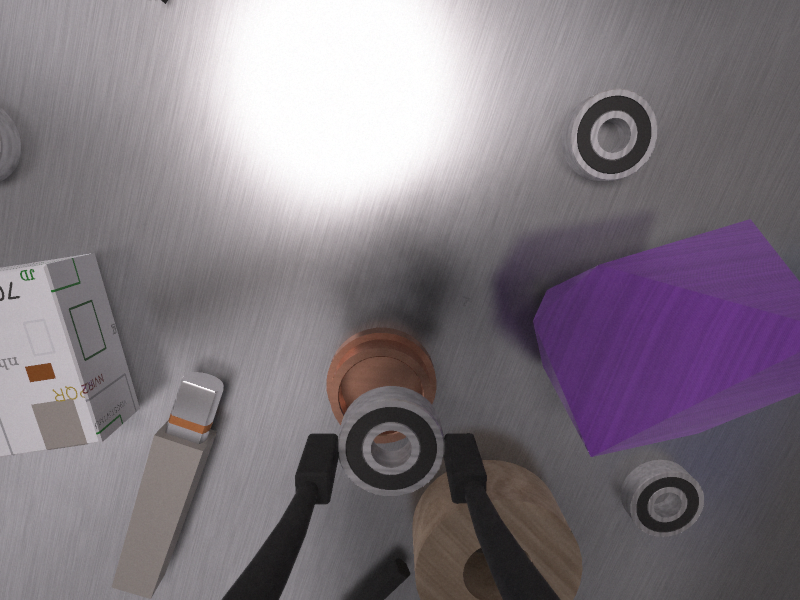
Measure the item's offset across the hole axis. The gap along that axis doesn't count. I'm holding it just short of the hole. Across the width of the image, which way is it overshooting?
To the right.

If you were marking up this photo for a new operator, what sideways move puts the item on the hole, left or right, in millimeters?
Left, 2.9 mm

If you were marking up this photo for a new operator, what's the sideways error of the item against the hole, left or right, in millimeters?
Right, 2.9 mm

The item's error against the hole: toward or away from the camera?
Toward

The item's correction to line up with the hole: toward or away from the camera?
Away

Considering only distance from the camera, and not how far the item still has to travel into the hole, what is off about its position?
It is too close to the camera
